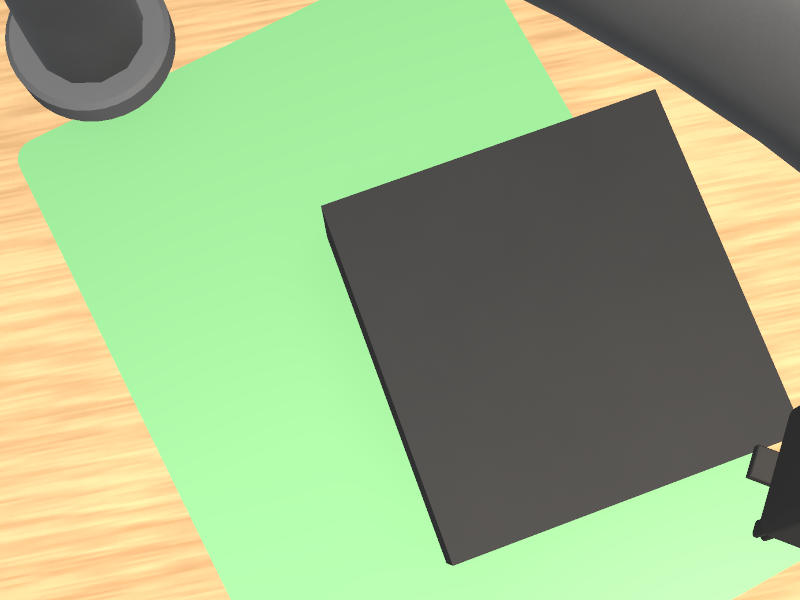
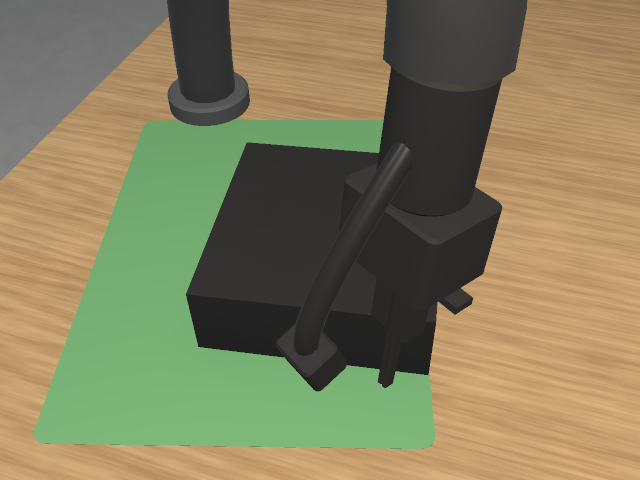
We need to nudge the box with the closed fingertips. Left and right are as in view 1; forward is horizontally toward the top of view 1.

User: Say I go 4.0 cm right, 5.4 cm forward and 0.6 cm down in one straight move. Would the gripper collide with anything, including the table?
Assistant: No
